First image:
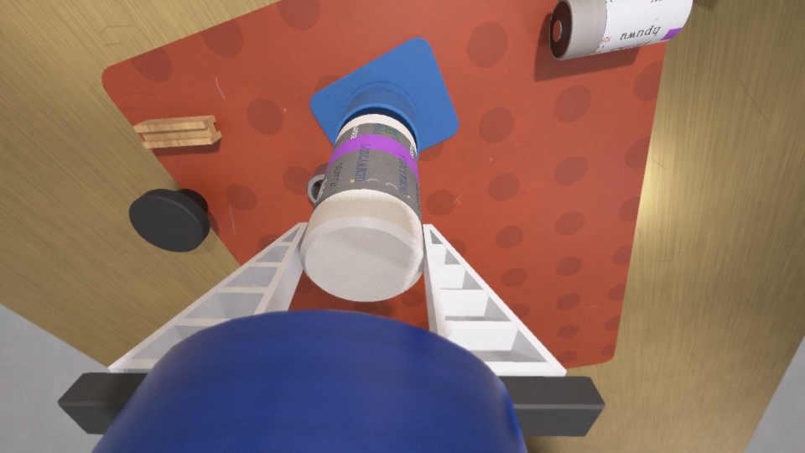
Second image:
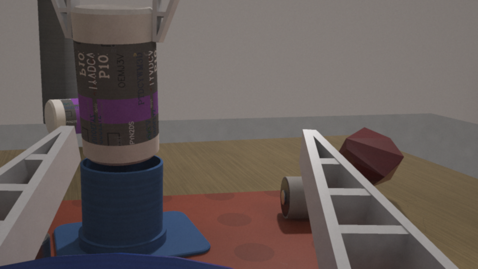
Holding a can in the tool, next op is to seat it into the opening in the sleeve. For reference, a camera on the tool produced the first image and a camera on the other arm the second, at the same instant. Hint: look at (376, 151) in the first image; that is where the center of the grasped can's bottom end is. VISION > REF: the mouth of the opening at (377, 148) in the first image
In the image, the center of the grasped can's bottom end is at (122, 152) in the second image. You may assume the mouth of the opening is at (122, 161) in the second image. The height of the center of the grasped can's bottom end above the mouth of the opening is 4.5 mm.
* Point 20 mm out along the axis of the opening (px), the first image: (374, 165)
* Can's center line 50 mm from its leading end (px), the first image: (367, 221)
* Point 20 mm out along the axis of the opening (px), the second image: (121, 122)
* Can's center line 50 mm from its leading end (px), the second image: (116, 54)
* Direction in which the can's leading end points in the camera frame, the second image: [-0.03, 0.94, 0.33]
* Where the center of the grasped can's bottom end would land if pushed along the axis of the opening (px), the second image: (122, 161)
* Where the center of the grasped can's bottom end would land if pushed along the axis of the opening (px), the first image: (376, 148)
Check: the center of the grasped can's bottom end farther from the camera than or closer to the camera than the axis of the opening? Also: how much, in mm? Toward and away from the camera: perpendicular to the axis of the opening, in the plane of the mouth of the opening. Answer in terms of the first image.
Closer, 0.1 mm
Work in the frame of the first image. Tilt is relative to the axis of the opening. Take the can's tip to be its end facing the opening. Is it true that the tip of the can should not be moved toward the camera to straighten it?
Yes
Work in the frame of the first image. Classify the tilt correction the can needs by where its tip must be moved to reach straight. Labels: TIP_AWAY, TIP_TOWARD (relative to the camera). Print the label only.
TIP_AWAY
